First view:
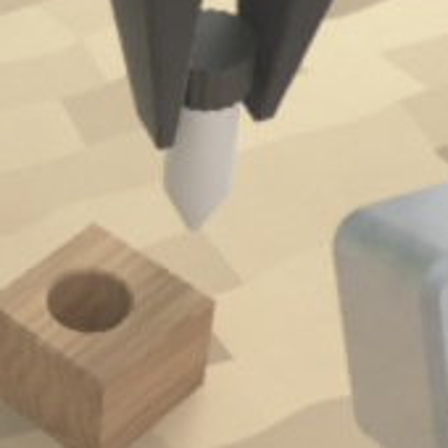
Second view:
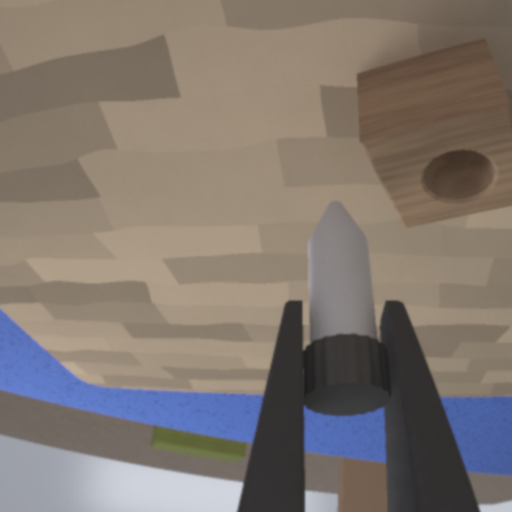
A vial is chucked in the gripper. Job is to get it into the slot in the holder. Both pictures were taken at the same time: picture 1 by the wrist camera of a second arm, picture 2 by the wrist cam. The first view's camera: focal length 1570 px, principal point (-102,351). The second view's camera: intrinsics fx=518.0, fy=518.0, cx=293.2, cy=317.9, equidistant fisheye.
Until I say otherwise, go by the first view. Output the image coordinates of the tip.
(193,224)
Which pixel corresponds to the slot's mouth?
(88,299)
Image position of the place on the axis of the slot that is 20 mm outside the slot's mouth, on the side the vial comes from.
(92,223)
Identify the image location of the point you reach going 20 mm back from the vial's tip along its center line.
(199,153)
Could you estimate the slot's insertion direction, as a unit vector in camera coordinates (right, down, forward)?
[0.05, 0.66, 0.75]
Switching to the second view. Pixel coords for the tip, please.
(335,205)
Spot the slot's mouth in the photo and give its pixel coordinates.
(459,178)
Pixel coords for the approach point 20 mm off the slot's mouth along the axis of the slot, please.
(472,252)
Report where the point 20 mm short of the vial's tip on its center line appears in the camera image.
(339,275)
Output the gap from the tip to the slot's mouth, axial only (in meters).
0.000 m
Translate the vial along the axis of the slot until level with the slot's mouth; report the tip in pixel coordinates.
(335,204)
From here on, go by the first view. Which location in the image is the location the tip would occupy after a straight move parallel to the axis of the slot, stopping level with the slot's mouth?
(193,225)
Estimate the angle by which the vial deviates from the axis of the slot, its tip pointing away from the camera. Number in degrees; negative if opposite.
4
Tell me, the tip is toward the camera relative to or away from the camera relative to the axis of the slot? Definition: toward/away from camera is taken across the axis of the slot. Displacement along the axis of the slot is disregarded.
Away
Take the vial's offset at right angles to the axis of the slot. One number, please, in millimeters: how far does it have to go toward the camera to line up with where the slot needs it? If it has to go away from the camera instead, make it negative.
+23 mm
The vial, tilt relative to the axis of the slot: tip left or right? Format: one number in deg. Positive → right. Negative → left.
2
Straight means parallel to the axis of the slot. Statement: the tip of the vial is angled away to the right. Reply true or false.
true
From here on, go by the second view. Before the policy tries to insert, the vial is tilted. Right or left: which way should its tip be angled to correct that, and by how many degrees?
Right, 4 degrees
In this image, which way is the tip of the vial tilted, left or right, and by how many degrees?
Left, 4 degrees
